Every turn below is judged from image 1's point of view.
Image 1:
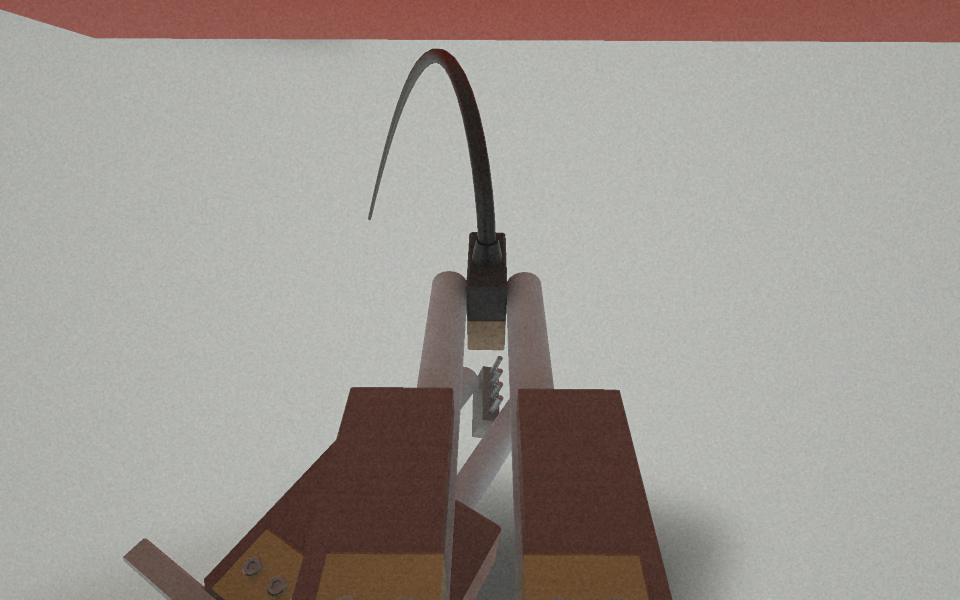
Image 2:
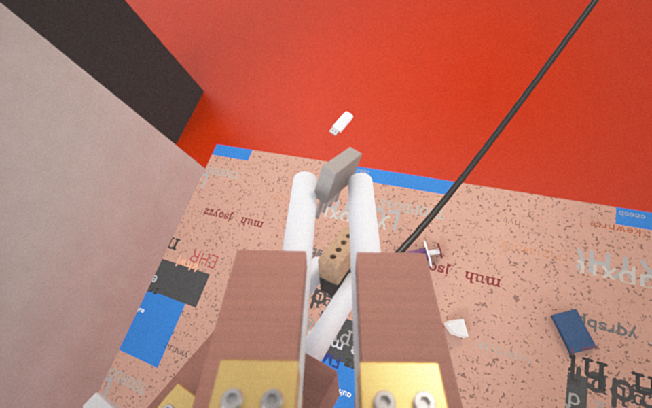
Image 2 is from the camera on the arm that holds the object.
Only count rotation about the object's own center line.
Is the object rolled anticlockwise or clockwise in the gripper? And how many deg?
Anticlockwise, 31°
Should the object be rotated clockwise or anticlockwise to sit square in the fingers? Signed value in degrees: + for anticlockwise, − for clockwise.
-31
